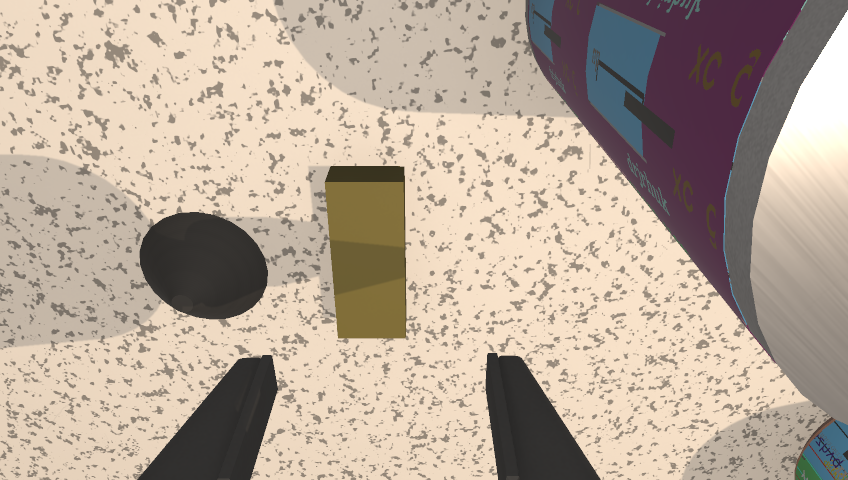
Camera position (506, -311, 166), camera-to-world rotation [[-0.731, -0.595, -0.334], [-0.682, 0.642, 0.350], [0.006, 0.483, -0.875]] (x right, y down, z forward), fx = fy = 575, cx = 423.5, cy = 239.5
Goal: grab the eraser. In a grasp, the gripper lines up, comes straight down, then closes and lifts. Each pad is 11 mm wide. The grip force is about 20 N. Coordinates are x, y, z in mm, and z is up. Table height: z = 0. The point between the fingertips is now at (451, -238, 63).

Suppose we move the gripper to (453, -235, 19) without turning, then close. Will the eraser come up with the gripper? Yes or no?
No

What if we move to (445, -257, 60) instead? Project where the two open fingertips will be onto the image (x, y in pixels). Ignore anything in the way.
(349, 328) and (563, 326)

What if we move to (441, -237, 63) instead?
(306, 393) and (511, 391)
